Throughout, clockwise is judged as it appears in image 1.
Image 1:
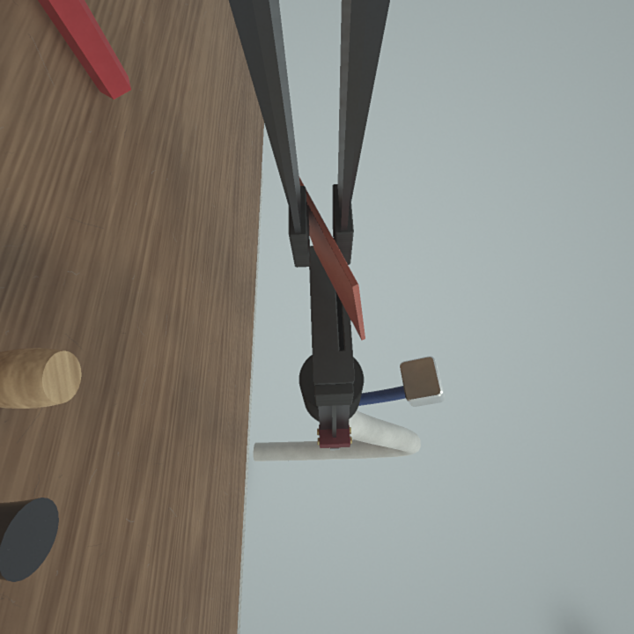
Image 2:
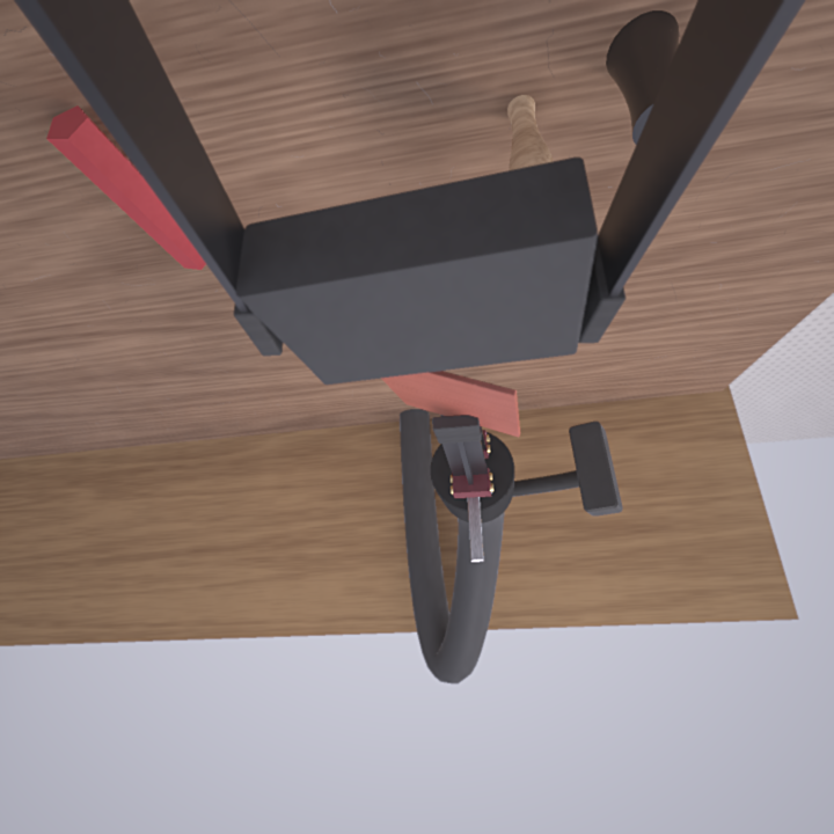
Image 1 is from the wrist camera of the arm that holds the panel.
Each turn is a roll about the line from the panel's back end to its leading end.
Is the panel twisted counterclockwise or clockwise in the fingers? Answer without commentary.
counterclockwise

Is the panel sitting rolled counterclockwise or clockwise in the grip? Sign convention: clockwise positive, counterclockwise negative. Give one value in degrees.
-22
